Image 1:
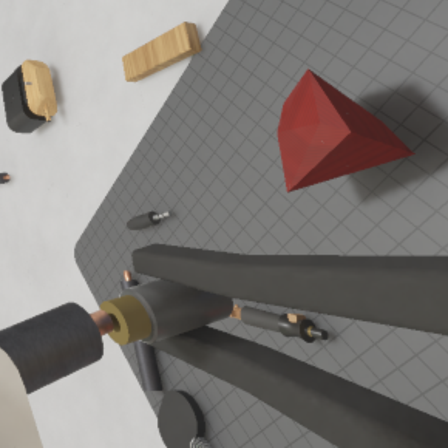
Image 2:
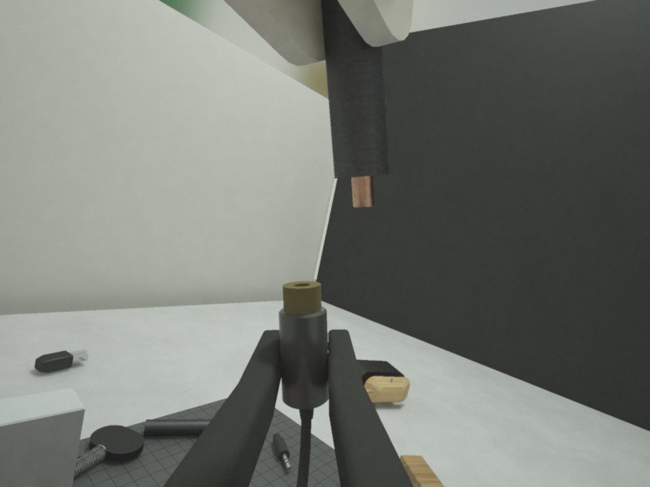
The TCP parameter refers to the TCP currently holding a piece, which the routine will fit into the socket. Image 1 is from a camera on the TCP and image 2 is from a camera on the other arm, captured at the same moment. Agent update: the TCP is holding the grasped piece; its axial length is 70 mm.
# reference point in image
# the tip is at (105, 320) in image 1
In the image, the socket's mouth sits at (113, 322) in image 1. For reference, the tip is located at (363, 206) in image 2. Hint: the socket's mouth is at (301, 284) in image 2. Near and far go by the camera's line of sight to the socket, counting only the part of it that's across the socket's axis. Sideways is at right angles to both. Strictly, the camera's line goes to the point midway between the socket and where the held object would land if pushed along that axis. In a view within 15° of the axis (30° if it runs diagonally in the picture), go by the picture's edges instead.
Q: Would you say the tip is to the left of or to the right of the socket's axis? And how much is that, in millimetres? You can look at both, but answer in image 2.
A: Right, 15.8 mm
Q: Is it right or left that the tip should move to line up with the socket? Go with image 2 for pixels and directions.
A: Left
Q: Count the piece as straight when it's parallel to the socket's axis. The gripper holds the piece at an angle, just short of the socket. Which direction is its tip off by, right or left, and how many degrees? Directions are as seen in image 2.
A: Right, 3 degrees
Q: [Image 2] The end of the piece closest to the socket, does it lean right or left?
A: It leans right.
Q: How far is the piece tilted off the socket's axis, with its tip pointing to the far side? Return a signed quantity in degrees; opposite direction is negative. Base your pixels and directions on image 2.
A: +5
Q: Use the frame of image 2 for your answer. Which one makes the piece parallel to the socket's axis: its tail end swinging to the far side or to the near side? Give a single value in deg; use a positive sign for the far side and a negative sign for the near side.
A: +5
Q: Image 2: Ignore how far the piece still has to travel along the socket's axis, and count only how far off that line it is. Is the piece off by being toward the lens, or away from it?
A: Toward the lens, 27.8 mm.
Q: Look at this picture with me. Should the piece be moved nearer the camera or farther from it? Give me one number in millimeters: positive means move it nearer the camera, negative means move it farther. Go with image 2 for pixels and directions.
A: -27.8 mm
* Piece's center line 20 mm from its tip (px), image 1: (27, 355)
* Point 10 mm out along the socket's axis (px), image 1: (82, 332)
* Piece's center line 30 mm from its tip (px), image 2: (354, 54)
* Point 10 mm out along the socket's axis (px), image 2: (300, 250)
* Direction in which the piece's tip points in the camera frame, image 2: [0.08, 0.98, 0.18]
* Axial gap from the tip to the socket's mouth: 21.8 mm
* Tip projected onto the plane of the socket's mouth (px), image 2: (366, 307)
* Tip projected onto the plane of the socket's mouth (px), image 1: (188, 295)
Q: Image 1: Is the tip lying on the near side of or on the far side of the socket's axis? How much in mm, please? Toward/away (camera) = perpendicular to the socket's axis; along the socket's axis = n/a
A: Near side, 31.9 mm
